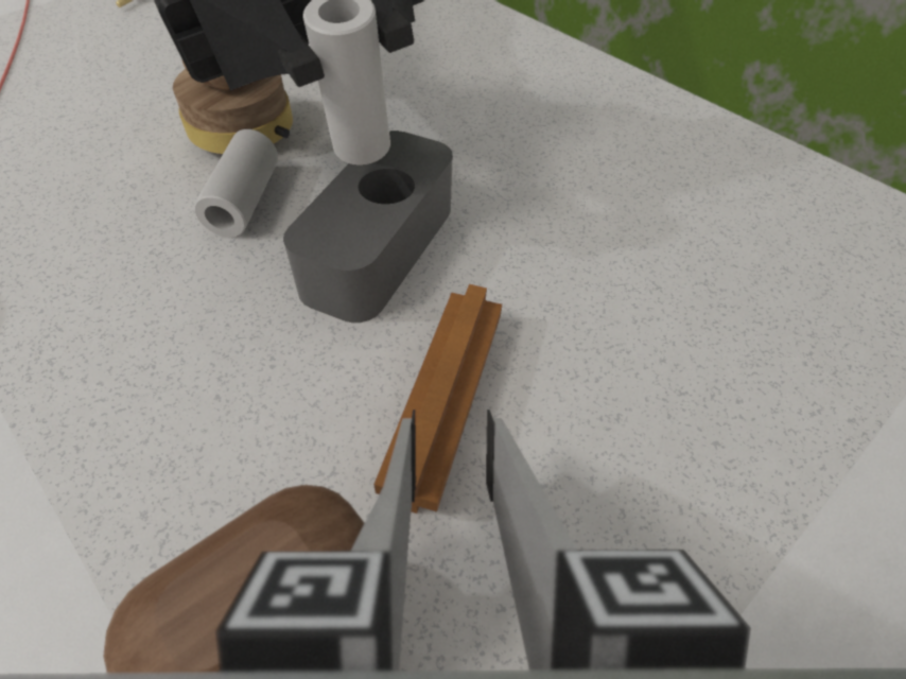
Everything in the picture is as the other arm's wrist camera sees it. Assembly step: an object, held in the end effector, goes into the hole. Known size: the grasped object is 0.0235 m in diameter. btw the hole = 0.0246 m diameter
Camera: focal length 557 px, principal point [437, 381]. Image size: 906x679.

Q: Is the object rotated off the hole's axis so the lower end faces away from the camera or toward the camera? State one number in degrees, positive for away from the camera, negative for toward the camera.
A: 8
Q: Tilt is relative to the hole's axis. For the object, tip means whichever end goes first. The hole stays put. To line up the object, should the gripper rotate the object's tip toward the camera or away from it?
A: Rotate the tip 8° toward the camera.
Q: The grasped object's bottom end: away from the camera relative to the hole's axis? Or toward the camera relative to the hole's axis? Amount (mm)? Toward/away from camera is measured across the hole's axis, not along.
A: 5 mm away
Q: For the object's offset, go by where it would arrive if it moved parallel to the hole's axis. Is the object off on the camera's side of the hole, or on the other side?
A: the other side
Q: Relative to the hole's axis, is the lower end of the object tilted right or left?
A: right
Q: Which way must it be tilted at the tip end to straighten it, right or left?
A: left
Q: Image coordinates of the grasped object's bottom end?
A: [361, 144]
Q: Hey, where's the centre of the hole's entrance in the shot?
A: [386, 185]
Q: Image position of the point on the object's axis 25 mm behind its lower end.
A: [352, 88]
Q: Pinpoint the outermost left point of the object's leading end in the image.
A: [333, 146]
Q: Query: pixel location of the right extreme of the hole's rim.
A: [414, 184]
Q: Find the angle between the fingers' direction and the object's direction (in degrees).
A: 100
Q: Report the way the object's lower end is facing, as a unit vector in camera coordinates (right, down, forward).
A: [0.02, 0.44, 0.90]
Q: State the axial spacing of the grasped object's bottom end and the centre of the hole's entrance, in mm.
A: 17
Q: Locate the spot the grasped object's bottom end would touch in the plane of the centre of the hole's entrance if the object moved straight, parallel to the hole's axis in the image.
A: [365, 179]
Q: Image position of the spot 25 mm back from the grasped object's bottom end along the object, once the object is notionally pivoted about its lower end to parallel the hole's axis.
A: [355, 82]
